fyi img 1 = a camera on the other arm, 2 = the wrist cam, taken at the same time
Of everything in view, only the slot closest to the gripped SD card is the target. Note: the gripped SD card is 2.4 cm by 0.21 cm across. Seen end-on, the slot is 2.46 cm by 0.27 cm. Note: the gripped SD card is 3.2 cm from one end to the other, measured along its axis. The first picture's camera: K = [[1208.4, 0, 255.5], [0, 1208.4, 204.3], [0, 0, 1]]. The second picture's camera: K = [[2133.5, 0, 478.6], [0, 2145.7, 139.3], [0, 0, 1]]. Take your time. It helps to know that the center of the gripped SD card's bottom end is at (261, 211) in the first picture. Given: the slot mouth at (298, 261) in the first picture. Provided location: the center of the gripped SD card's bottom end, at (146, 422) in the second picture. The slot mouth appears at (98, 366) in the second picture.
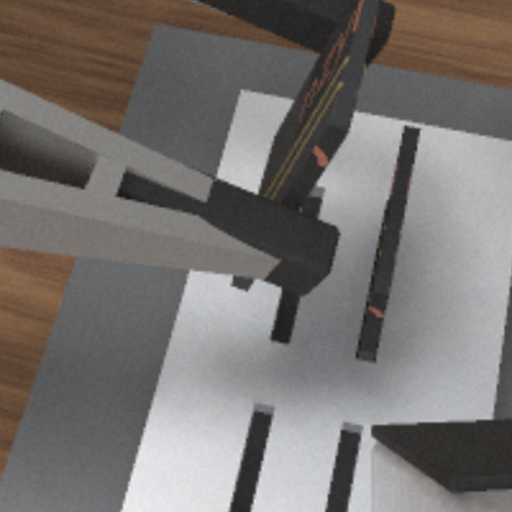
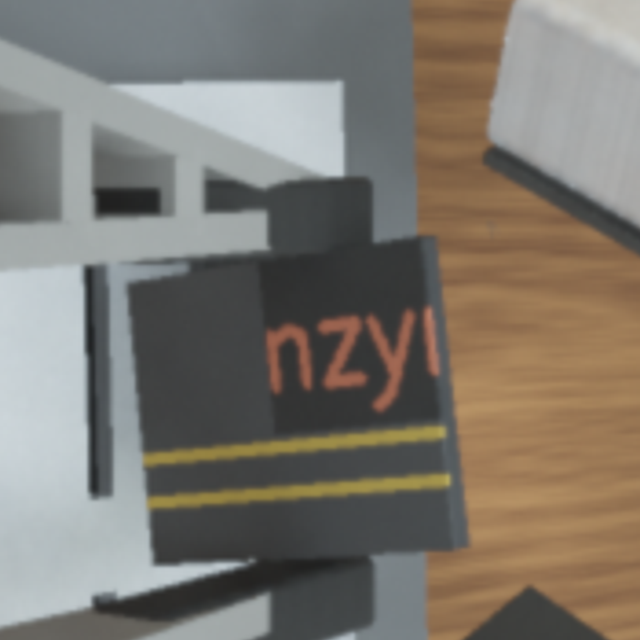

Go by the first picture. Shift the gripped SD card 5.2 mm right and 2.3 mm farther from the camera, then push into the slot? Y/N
No. Swing the gripped SD card's tail end 17° left and 6° closer to the camera, pivoting on its leading end. Then make that move, and slide it straight in.
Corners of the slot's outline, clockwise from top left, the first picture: (306, 184), (325, 187), (289, 344), (269, 340)
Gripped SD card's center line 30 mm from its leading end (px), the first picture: (353, 55)
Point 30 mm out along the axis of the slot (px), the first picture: (309, 139)
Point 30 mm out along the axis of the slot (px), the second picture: (277, 394)
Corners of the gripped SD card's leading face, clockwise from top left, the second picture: (124, 282), (141, 281), (168, 563), (150, 567)
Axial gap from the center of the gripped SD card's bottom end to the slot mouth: 16.9 mm
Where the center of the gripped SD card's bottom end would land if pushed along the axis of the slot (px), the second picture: (52, 404)
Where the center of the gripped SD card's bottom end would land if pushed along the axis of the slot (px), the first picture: (259, 273)
